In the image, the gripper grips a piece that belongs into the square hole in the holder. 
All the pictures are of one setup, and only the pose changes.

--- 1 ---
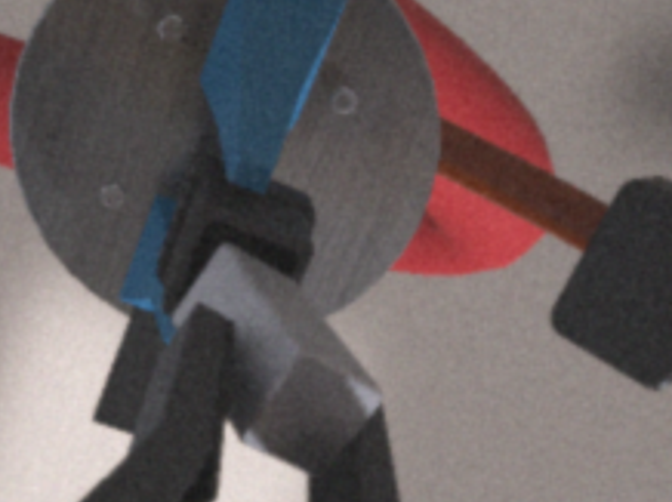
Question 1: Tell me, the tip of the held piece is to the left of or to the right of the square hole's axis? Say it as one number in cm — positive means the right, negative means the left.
-0.1
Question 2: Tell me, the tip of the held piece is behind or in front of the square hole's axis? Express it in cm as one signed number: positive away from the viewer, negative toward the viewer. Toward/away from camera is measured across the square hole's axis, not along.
0.2
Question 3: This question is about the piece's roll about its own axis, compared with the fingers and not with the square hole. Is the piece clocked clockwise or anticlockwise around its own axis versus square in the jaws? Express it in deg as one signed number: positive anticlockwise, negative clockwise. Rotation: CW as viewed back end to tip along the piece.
-4
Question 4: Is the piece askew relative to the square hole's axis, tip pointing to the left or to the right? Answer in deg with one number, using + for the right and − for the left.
-16

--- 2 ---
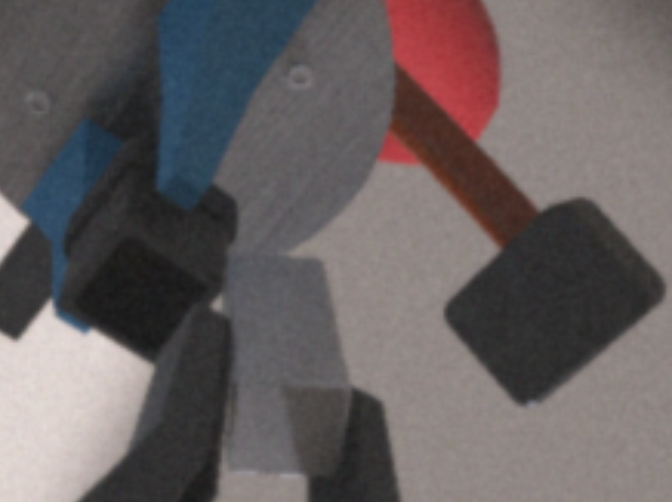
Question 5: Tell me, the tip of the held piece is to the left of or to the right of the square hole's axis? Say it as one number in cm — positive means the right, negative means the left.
1.8
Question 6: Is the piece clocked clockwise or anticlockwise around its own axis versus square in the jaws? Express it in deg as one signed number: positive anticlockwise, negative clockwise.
27
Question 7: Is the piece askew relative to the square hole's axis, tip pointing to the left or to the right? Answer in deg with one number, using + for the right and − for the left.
-3

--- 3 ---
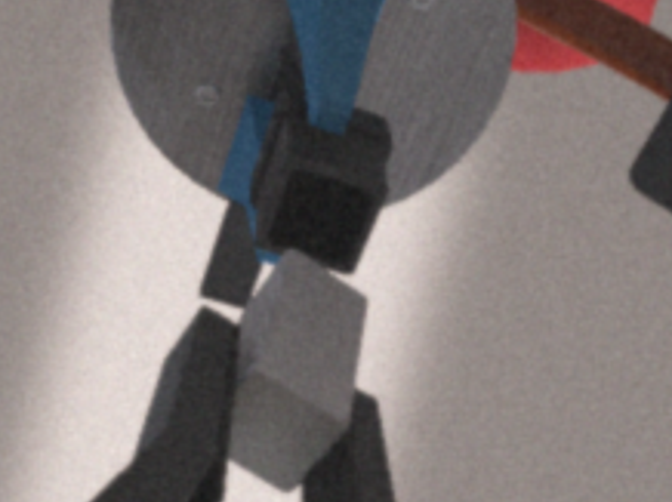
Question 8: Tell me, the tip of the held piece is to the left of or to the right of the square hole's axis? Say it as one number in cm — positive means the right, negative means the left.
-0.2
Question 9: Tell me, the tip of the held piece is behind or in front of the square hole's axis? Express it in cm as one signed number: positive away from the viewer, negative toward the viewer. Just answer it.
-0.1
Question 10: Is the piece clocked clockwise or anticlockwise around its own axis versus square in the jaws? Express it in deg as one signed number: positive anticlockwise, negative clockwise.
0
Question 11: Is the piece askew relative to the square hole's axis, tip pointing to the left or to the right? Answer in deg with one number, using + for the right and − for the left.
7

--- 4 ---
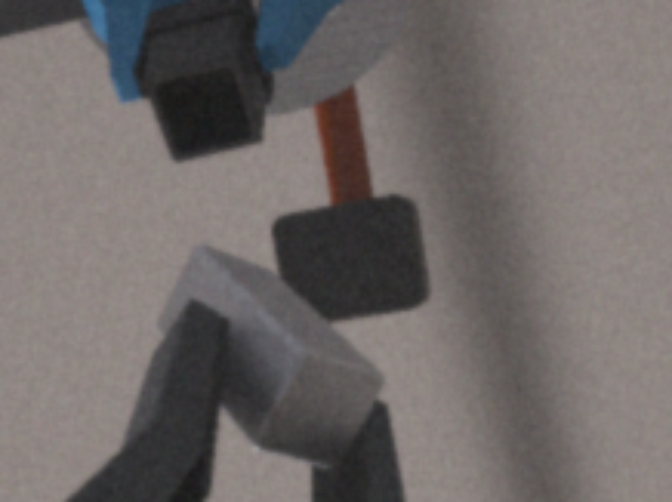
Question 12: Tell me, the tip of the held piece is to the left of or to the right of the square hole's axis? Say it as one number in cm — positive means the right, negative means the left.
0.4
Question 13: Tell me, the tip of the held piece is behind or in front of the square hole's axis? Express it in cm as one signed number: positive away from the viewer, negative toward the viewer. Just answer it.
-0.2
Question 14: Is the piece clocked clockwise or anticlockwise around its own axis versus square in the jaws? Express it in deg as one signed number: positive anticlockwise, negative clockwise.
5
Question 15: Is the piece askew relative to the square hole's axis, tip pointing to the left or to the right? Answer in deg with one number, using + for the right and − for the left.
-25

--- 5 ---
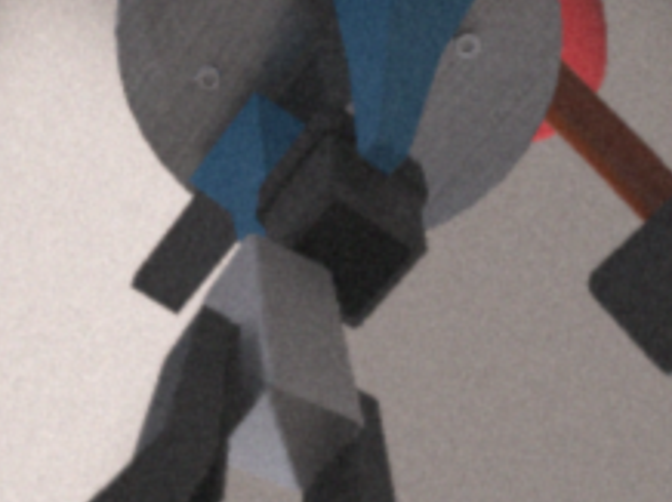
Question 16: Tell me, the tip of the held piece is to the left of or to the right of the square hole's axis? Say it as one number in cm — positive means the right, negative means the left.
-1.1
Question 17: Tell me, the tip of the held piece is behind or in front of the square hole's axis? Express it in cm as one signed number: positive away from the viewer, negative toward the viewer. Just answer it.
0.1
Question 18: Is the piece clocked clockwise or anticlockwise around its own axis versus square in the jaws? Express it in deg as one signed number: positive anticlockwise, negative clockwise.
0
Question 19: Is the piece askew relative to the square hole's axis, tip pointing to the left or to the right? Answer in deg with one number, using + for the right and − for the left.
-6

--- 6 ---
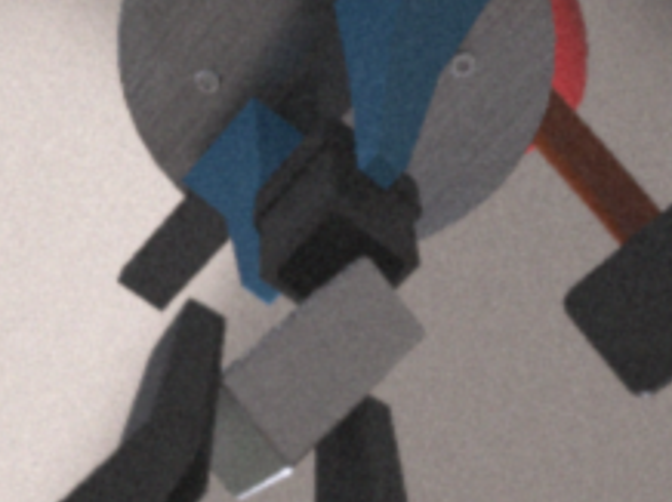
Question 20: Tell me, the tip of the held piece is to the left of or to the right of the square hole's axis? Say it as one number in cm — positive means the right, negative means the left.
0.4
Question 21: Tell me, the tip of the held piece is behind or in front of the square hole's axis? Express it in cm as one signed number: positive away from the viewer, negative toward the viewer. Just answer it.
0.0
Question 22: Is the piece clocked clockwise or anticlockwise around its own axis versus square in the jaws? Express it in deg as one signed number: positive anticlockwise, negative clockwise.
-3
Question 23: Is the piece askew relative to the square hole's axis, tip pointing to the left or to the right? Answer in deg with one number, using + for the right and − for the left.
35

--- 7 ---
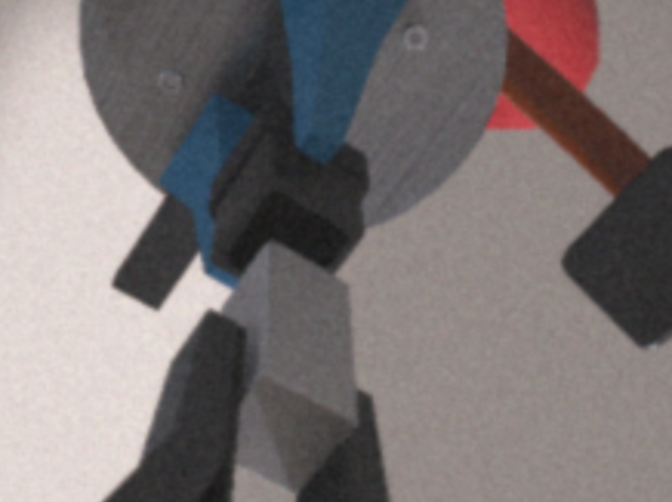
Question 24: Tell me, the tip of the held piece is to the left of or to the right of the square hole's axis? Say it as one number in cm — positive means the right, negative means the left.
0.0
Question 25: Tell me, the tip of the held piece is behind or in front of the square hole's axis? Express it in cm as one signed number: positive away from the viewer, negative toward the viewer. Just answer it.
0.0
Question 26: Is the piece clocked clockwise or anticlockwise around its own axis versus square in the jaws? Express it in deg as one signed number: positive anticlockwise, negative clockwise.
0
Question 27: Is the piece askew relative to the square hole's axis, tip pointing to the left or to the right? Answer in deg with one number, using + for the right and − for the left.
0
